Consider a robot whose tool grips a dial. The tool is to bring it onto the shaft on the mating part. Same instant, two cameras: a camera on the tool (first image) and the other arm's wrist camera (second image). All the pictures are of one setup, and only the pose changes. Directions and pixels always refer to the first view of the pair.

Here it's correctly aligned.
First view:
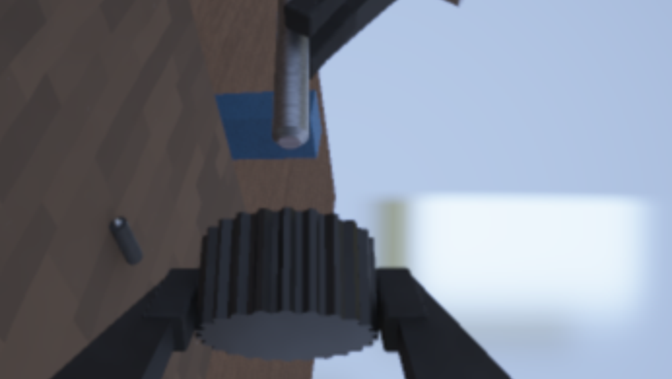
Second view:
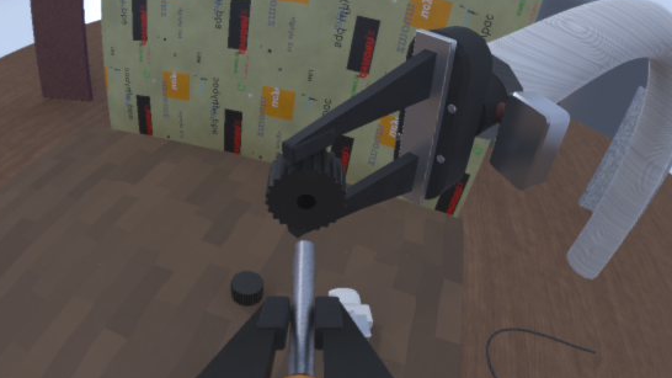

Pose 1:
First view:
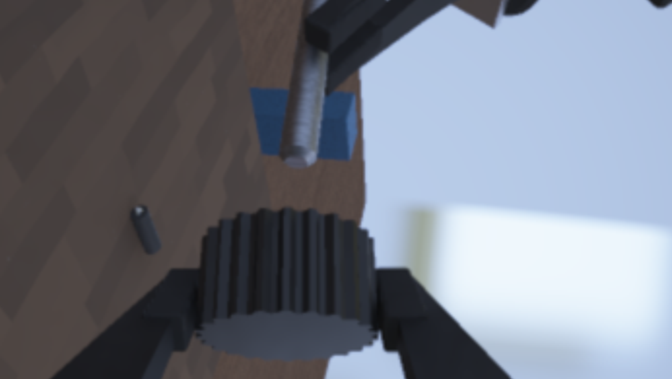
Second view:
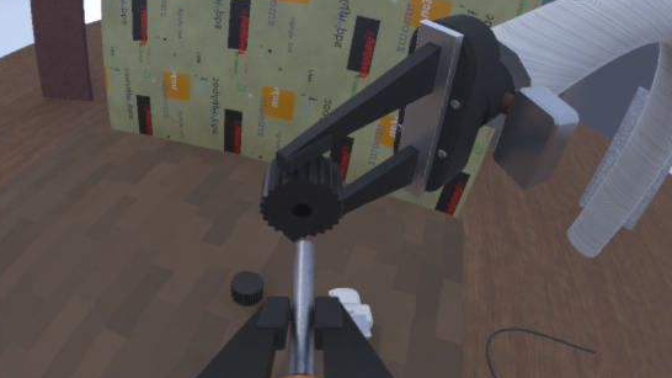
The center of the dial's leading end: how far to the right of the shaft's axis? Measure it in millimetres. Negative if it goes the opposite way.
+0.5
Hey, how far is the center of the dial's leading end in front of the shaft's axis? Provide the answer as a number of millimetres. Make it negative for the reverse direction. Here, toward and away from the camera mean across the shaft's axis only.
-1.6
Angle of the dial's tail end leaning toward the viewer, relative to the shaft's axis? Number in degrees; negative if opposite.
+1
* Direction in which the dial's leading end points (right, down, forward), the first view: [-0.01, -0.91, 0.42]

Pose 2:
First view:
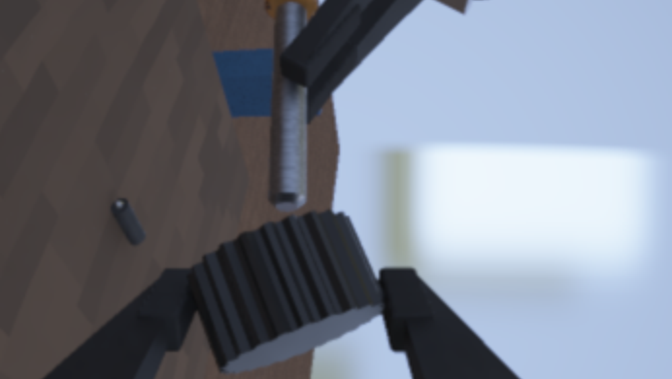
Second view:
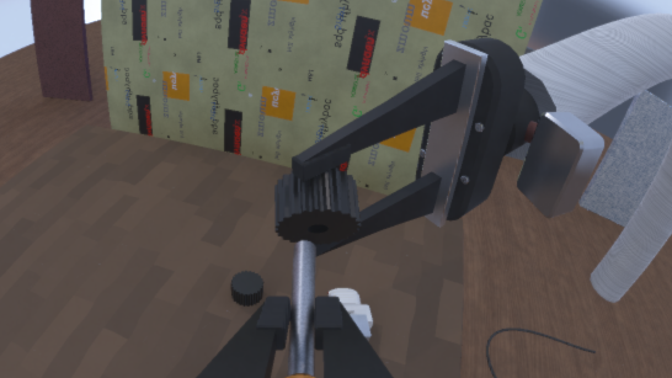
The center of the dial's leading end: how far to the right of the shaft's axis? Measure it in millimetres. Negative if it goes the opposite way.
-3.5
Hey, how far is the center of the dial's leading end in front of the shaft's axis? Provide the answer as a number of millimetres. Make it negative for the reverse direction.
+4.8
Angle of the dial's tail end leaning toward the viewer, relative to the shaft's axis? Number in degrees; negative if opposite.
-2
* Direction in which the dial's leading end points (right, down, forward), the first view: [-0.37, -0.89, 0.28]

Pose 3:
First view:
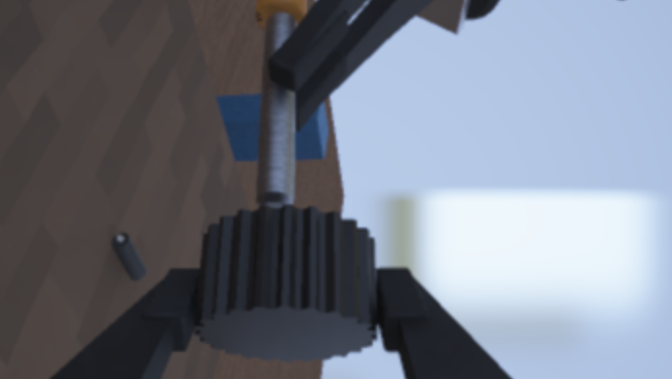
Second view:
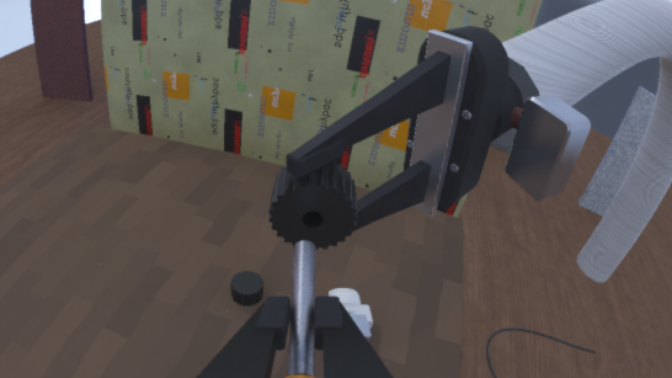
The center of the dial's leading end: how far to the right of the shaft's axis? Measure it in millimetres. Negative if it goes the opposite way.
+3.2
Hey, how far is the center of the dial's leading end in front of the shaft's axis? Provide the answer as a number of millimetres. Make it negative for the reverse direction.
+3.2
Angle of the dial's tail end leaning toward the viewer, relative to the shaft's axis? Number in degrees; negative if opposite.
+2
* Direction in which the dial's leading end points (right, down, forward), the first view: [0.01, -0.90, 0.45]

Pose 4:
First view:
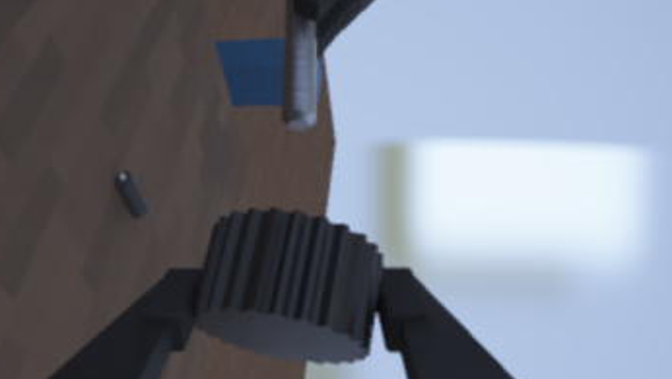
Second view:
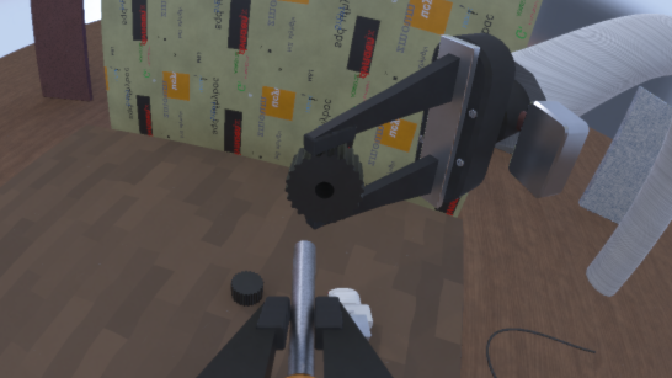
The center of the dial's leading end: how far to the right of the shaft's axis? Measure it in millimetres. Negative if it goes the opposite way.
-0.1
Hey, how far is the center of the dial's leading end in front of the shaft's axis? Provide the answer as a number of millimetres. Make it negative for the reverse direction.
+7.9
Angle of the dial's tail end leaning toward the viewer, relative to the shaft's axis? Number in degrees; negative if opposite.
+3
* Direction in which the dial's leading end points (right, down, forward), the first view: [0.17, -0.90, 0.40]
